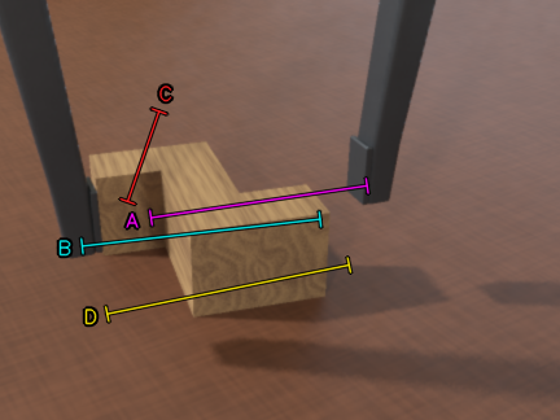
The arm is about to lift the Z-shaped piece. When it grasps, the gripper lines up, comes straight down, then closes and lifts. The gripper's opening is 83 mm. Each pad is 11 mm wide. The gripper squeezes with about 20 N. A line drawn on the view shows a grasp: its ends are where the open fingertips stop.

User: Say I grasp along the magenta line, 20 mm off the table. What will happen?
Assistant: It's held firmly, and lifts cleanly.
